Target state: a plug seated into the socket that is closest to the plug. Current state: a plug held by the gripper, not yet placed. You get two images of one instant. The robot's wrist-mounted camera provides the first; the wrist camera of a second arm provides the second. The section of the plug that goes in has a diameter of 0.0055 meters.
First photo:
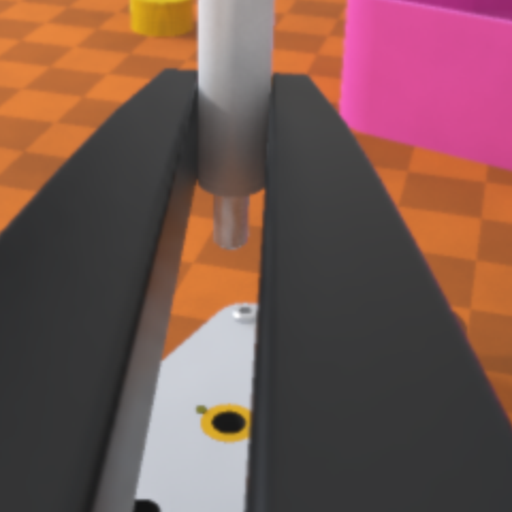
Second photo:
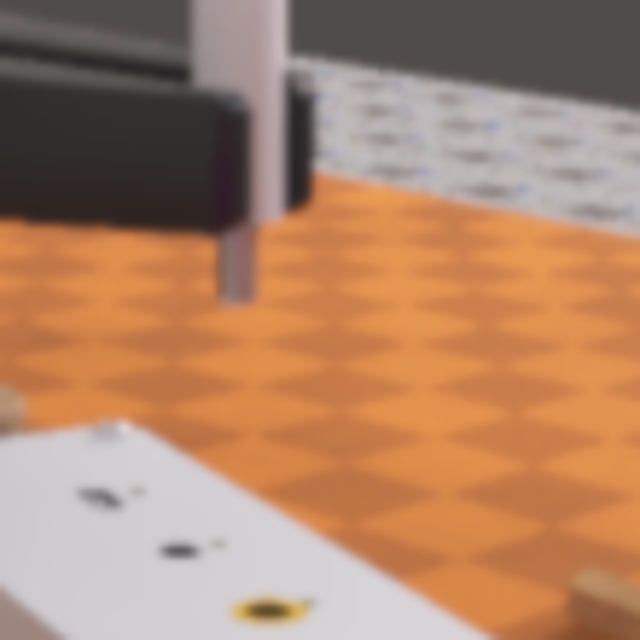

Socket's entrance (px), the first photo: [228, 422]
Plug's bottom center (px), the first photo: [230, 243]
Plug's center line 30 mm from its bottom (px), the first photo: [235, 64]
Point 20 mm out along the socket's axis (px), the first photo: [231, 328]
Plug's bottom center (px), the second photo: [237, 302]
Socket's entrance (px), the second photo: [268, 611]
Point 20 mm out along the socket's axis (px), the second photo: [270, 463]
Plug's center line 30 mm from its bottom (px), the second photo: [239, 61]
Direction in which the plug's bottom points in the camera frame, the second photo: [-0.02, 0.95, 0.31]
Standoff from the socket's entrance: 40 mm
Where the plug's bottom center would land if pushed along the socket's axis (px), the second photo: [235, 602]
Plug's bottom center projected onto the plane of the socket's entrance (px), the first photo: [225, 443]

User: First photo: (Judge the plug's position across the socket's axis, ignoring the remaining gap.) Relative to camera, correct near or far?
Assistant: Far

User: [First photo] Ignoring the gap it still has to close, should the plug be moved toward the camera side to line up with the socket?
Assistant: No
